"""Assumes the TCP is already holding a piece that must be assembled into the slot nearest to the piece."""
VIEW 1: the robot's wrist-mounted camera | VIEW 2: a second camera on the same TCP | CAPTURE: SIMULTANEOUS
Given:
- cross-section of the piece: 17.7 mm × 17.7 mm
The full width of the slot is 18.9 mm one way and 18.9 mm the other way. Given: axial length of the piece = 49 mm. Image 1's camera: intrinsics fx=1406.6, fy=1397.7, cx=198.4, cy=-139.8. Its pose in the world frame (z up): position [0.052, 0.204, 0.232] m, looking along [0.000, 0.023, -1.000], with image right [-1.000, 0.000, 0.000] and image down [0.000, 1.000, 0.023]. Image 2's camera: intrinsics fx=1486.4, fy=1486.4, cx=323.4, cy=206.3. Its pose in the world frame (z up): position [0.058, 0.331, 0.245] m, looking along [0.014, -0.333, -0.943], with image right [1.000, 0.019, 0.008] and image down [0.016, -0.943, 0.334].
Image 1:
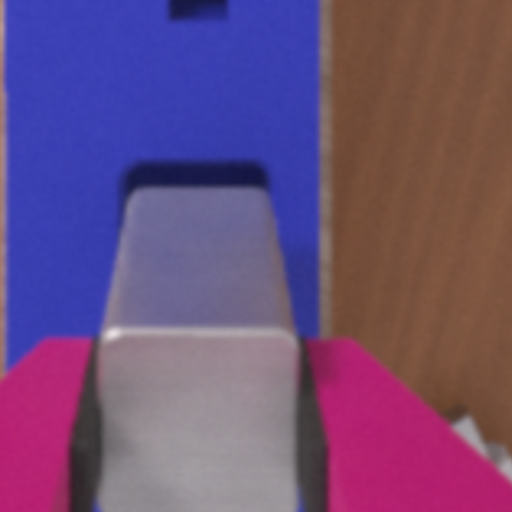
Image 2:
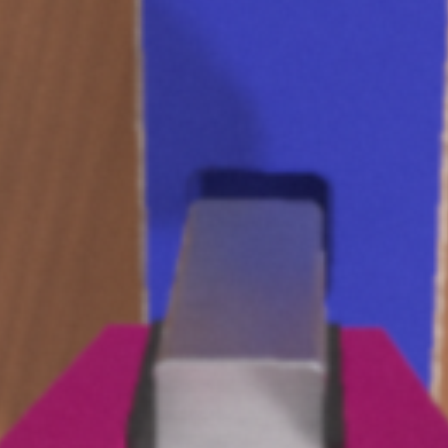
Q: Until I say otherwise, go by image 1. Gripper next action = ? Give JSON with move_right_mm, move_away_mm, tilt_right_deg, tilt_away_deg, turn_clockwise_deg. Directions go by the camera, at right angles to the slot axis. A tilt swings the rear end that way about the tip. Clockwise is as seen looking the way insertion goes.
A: {"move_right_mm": -0.3, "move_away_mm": 0.0, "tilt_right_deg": 0, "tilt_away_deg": 0, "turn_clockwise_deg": 0}
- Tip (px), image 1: (200, 258)
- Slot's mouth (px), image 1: (197, 237)
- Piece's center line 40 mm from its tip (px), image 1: (198, 386)
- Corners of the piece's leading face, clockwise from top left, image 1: (128, 187), (272, 187), (271, 329), (128, 329)
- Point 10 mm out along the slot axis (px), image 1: (197, 261)
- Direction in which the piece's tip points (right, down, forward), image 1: [0.00, -0.02, 1.00]
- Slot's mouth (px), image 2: (259, 238)
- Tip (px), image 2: (255, 261)
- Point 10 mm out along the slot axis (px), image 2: (256, 264)
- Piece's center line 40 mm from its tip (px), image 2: (243, 398)
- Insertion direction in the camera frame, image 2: [-0.01, -0.33, 0.94]
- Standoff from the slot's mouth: 0.0089 m
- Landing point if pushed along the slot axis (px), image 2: (257, 238)
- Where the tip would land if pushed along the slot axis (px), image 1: (200, 237)
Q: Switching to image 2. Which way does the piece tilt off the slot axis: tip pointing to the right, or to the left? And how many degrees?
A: 0°
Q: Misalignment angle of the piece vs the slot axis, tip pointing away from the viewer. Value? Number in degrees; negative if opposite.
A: 0
